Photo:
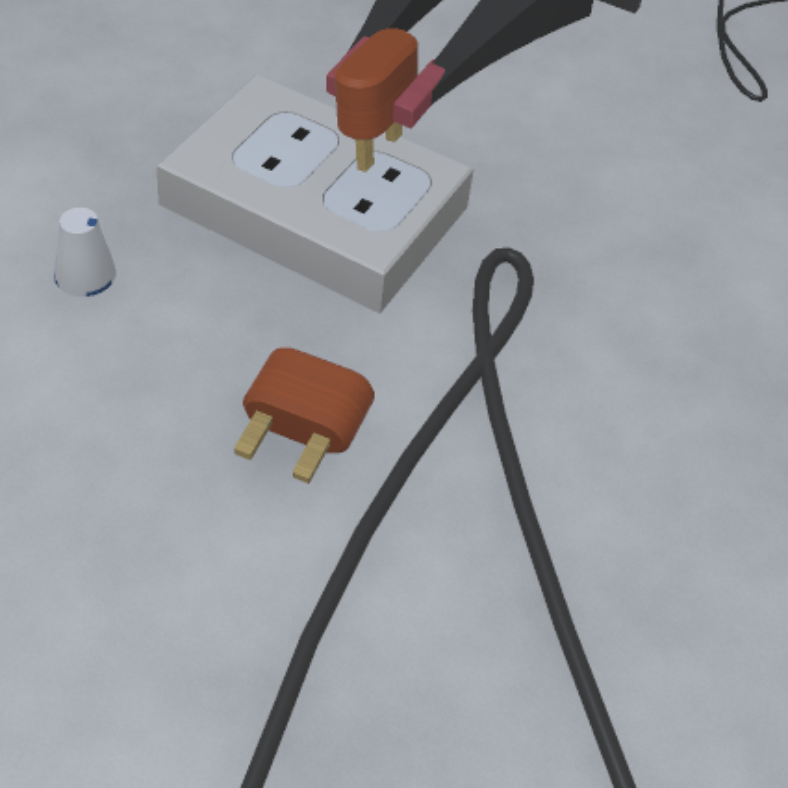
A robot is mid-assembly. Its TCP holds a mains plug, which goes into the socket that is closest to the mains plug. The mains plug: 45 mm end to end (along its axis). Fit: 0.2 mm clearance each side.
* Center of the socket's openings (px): (377, 190)
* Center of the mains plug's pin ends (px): (380, 152)
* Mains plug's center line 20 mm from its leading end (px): (378, 110)
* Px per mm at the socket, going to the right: 2.5
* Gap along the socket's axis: 0.0174 m
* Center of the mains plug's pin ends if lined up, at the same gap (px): (380, 157)
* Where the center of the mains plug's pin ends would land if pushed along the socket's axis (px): (376, 185)

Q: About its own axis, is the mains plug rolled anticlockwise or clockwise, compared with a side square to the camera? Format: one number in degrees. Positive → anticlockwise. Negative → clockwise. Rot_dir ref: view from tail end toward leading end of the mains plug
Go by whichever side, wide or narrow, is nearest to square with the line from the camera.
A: -32

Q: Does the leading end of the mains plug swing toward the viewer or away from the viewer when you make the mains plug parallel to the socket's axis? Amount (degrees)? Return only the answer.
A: Away, 5°

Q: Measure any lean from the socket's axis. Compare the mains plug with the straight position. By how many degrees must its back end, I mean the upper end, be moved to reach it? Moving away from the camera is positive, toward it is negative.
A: -5°

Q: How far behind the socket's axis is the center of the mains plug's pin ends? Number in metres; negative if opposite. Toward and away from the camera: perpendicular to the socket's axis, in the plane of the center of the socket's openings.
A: 0.0028

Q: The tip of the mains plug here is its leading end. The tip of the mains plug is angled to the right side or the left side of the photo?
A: It is angled to the right side.

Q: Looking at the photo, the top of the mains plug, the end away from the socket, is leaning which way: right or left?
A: left

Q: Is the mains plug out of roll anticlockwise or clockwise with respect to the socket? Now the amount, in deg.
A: 0°
